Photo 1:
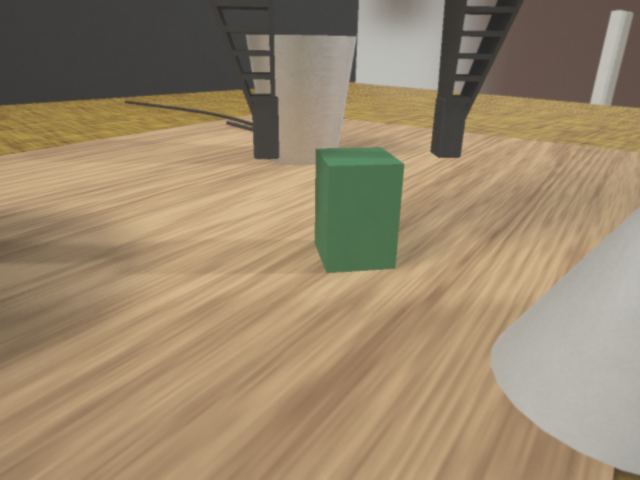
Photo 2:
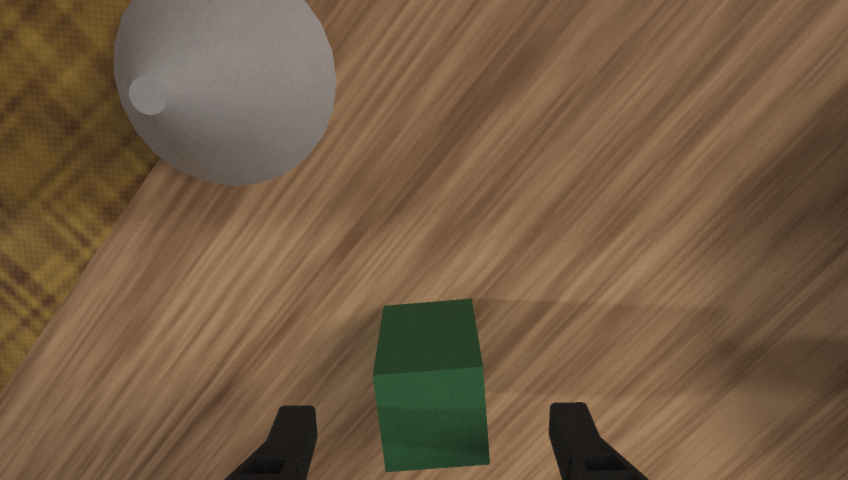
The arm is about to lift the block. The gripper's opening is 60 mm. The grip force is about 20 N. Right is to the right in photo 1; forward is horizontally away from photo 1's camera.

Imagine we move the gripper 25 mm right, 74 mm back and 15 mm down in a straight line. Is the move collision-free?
No
